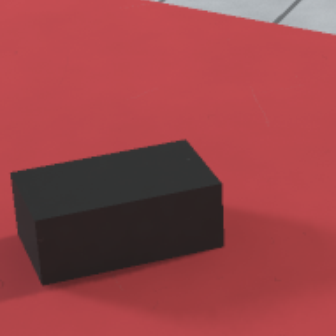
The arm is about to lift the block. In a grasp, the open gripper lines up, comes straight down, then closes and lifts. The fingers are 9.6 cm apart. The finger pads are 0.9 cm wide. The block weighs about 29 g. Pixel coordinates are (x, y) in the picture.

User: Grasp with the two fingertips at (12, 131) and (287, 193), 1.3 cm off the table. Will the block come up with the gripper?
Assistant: No.
